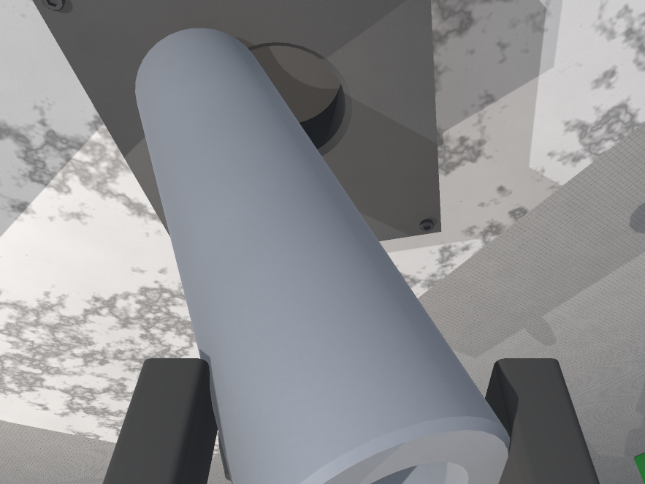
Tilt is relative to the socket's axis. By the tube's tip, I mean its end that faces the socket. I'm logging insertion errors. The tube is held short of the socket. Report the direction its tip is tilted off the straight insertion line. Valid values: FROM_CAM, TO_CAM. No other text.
FROM_CAM

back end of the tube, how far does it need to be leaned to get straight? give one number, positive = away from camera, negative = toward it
+11°

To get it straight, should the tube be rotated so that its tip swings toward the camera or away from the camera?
Toward the camera

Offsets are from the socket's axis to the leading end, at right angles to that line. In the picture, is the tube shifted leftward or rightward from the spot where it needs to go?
It's shifted leftward.

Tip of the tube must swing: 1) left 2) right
2

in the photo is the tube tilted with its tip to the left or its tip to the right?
left

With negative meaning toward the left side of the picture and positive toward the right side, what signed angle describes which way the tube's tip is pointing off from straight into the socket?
-16°

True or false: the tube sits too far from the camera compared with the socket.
False

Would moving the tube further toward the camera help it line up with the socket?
No

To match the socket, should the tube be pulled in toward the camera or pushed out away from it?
Pushed out
